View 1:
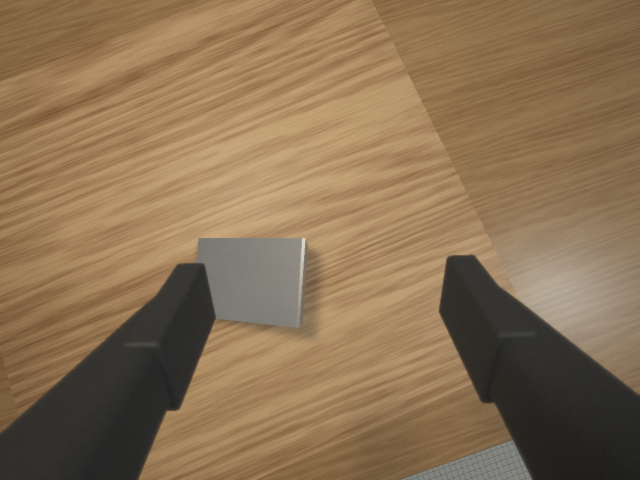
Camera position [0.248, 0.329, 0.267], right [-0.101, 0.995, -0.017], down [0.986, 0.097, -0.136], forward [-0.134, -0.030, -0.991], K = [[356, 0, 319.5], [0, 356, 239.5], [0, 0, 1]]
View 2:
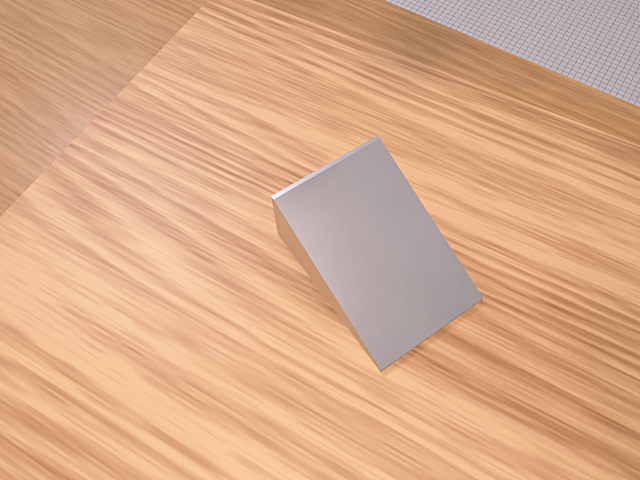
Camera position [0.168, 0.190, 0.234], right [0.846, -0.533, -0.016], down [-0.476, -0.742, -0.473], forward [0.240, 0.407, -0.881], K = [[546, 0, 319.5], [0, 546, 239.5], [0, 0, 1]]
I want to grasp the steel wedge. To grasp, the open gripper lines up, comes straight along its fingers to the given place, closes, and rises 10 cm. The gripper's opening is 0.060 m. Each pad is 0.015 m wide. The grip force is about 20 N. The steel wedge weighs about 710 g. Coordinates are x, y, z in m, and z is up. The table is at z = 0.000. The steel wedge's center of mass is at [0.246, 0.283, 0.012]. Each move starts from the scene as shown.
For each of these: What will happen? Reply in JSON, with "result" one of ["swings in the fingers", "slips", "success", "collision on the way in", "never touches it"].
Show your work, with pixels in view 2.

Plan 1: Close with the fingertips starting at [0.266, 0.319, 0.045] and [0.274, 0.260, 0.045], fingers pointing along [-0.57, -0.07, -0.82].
Open fingertips: [357, 118] and [456, 206]
Their height above the table: 0.045 m
Way in: clear.
Between the pads: nothing. They close 0.009 m short of it.
Answer: {"result": "never touches it"}

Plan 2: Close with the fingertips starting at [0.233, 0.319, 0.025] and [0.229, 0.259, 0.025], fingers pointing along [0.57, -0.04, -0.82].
Open fingertips: [296, 179] and [363, 283]
Their height above the table: 0.025 m
Way in: clear.
The fingers overlap it by 0.017 m from their tips.
They meet a corner or a slope.
That's too steep for friction to hold.
Answer: {"result": "slips"}
